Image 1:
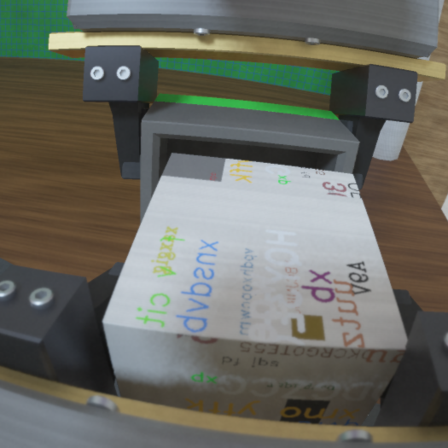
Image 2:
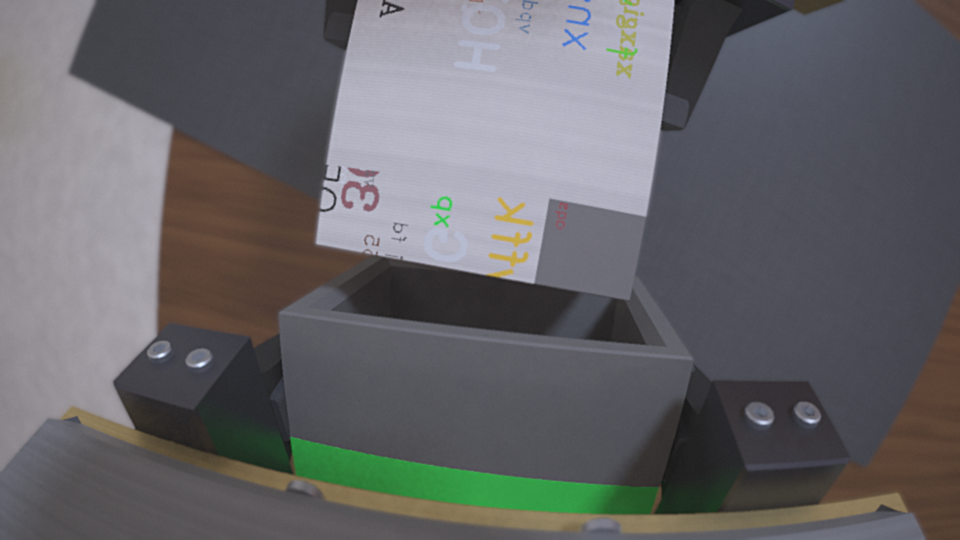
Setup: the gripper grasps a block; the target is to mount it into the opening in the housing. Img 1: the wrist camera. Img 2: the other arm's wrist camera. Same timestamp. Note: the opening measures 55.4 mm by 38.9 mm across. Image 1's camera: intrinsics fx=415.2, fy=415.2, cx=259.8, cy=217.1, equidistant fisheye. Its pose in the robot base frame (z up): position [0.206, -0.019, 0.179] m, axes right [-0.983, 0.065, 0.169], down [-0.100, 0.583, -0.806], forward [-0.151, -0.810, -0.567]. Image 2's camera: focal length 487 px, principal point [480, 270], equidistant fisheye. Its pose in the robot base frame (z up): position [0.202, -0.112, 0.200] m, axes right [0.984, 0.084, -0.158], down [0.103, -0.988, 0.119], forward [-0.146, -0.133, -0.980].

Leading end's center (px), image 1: [255, 214]
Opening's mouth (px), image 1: [243, 204]
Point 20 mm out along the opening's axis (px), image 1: [247, 238]
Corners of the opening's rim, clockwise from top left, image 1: [159, 139], [339, 156], [315, 259], [156, 249]
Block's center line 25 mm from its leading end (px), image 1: [253, 268]
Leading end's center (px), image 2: [479, 259]
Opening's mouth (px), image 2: [494, 291]
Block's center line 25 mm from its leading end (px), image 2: [500, 132]
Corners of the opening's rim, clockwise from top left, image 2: [322, 305], [391, 257], [619, 280], [652, 341]
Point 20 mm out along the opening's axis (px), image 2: [502, 190]
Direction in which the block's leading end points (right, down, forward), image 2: [-0.16, 0.98, 0.15]
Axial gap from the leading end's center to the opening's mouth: 6 mm
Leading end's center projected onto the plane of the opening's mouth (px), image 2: [477, 289]
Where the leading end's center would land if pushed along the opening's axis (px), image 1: [254, 205]
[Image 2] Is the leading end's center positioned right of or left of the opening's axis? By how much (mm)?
3 mm left
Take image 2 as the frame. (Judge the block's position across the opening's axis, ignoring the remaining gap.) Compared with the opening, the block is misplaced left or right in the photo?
Left
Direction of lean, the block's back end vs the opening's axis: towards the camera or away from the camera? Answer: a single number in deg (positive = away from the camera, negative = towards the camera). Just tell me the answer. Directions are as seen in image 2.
+5
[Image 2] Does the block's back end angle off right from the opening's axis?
Yes
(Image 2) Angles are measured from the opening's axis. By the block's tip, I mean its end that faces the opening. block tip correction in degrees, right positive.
5
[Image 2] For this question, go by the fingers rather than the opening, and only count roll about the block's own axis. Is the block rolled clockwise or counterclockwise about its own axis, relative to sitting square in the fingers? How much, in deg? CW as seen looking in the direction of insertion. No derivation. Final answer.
5 degrees clockwise
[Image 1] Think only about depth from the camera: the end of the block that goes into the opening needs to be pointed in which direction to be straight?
Away from the camera
